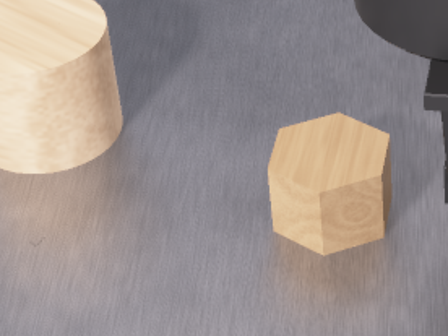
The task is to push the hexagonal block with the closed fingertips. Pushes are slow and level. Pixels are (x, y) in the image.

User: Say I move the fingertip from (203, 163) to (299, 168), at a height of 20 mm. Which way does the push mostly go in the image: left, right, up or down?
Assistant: right

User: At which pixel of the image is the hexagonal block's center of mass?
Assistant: (331, 183)

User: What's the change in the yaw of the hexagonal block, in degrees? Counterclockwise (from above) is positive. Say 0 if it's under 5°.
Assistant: 0
